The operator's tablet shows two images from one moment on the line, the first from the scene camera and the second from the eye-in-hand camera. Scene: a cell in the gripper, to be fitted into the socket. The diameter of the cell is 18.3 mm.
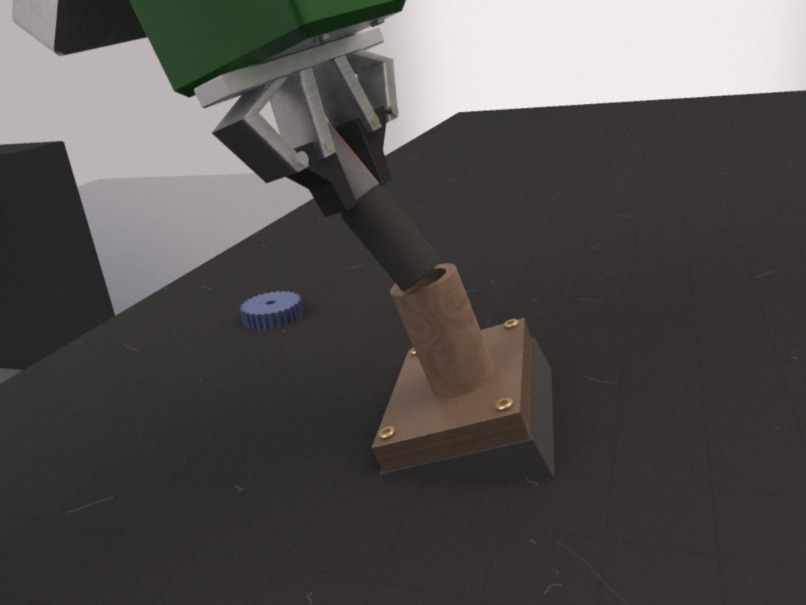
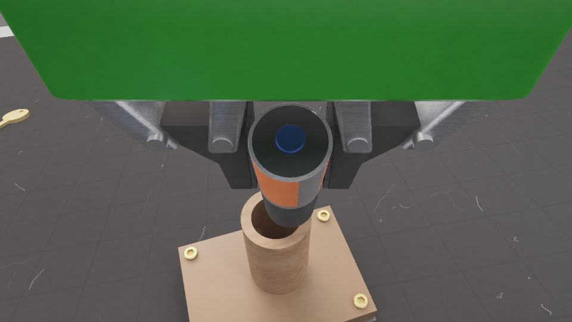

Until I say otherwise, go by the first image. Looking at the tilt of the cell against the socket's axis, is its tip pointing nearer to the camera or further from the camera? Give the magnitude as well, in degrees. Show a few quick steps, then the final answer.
If it were straight, the cell would be seen about 74° from end-on
It's seen about 86° from end-on
Its tail end leans 86 - 74 = 12° further from the camera, so its tip points nearer to the camera
=> 12° nearer

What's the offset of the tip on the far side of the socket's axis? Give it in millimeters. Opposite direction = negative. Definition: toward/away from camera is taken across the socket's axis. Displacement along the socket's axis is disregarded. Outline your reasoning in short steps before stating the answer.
The first image: tip at (422, 275), socket at (422, 279)
The second image: tip at (289, 203), socket at (276, 216)
Let g be the gap along the axis, d the offset away from the first image's camera, and s the offset to the right in the first image
s ≈ 0.4 mm
In the first image it looks 1.2 mm out along the axis: 0.96 g + 0.29 d = 1.2
In the second image it looks 5.4 mm across the axis (right is positive): -0.87 d - 0.5 s = 5.4
Solving: g = 3.2 mm, d = -6.4 mm
=> -6.4

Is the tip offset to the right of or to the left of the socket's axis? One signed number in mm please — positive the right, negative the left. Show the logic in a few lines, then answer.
Tip at (422, 275), socket at (422, 279)
Gap along the axis ≈ 3.2 mm
Pushed straight in, it lands at (425, 283)
Its miss has a component of 1.0 px to the right
Scale that way ≈ 2.71 px/mm
Offset = 1.0 / 2.71 = 0.4 mm
=> 0.4

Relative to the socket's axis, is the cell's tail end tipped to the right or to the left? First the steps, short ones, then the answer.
Tip at (422, 275)
30 mm back along its center line: (369, 211)
If it were straight, that would be at (391, 199)
The difference has a component of 25.5 px to the left
At about 2.83 px/mm, that's 25.5 / 2.83 = 9.0 mm
Its tail end leans asin(9.0 / 30) = 17° that way, so its tip points to the right
=> Left
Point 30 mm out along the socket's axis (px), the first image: (392, 205)
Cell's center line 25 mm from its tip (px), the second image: (290, 186)
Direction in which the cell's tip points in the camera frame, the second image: [0.00, 0.30, 0.95]
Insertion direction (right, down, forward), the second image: [0.00, 0.62, 0.78]
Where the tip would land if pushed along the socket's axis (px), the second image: (289, 207)

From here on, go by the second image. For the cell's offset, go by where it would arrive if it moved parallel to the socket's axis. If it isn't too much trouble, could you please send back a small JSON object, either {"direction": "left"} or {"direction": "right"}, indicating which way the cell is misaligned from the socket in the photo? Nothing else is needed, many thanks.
{"direction": "right"}

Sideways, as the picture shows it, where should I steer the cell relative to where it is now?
Further left
